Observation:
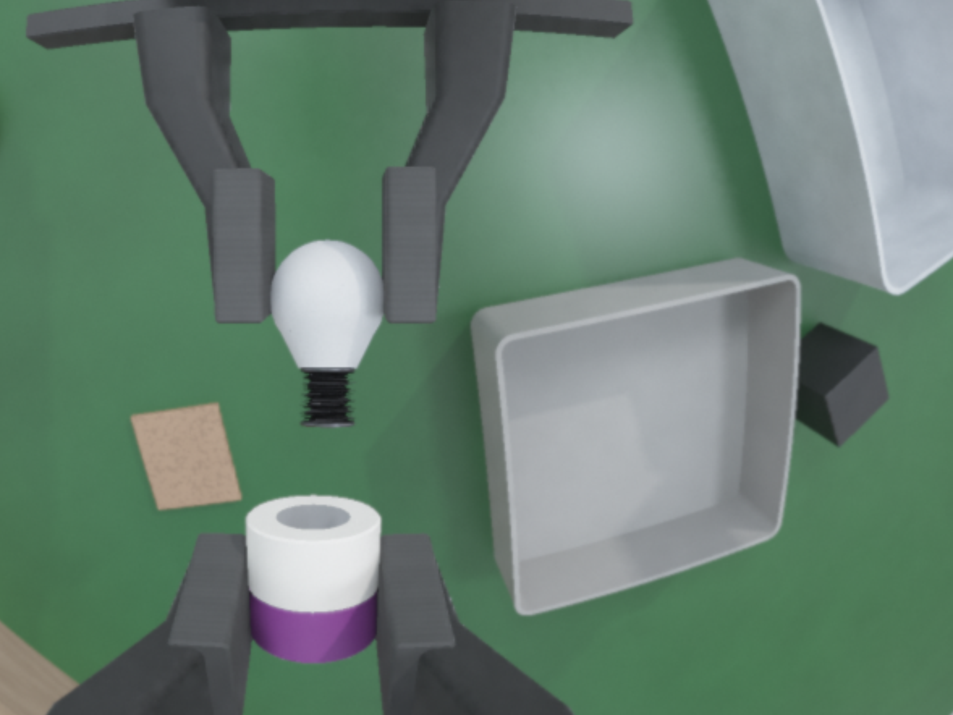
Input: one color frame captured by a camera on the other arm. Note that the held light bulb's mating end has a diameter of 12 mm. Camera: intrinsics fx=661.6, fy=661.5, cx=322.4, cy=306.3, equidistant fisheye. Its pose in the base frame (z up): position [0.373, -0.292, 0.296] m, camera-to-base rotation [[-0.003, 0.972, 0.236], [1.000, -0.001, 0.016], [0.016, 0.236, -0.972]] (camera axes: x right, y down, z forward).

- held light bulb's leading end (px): [327, 425]
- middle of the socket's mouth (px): [313, 516]
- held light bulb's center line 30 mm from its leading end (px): [327, 281]
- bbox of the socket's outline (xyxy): [275, 504, 350, 529]
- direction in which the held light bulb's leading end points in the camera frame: [0.00, 0.99, -0.11]
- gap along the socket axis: 11.6 mm
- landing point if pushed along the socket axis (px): [327, 479]

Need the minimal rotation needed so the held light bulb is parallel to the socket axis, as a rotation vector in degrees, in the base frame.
[0, 9, 0]

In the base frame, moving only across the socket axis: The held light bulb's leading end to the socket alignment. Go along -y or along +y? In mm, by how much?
-y, 3.0 mm

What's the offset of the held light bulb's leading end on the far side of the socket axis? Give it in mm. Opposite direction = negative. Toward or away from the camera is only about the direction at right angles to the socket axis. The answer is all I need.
22.7

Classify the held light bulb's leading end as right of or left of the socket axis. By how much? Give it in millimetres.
right, 2.7 mm

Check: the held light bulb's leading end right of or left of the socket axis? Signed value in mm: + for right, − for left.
2.7

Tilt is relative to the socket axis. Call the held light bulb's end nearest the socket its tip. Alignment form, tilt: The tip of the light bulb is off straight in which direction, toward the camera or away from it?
The tip is off straight by 9° toward the camera.

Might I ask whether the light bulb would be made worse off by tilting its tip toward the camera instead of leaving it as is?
Yes

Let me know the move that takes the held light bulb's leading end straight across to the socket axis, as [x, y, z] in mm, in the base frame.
[-4.5, -3.0, 22.2]

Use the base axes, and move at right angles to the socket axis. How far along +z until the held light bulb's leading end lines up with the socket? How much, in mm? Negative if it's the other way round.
22.2

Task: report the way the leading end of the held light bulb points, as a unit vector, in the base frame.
[0.94, 0.00, 0.34]

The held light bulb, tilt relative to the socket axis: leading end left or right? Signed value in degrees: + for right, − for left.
0
